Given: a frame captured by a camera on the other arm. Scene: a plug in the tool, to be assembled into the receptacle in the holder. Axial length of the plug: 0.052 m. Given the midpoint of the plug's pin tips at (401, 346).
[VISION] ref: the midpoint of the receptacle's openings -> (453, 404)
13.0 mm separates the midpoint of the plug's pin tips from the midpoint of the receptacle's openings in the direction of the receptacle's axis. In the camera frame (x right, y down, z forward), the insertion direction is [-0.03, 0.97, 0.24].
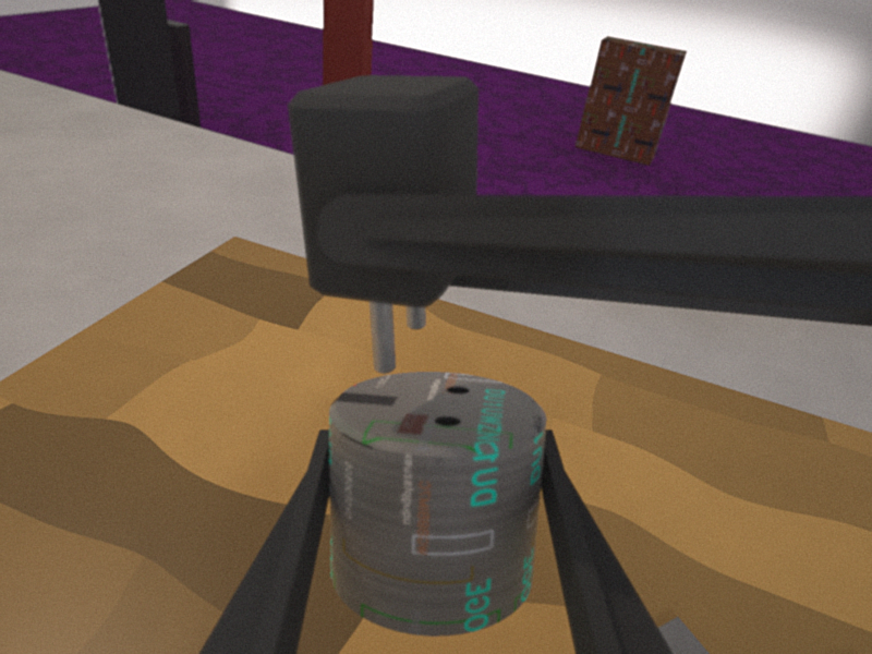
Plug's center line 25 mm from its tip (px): (396, 233)
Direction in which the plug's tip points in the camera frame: [0.02, 0.89, 0.46]
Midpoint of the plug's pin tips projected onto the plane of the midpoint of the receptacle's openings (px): (400, 404)
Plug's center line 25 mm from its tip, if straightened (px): (404, 227)
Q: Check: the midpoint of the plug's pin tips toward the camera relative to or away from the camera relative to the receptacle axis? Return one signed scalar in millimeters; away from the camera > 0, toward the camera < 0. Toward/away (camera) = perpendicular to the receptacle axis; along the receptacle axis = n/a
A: -0.8
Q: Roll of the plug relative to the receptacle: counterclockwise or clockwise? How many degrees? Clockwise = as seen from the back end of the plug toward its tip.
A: 9 deg clockwise
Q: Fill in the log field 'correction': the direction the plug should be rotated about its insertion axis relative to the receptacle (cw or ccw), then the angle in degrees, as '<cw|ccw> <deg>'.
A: ccw 9
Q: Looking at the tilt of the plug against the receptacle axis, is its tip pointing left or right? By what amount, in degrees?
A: 3 deg right
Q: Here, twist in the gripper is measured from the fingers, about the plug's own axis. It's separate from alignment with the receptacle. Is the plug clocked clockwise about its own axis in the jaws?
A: Yes
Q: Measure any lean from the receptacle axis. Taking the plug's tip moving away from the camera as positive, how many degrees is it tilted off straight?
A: 14°
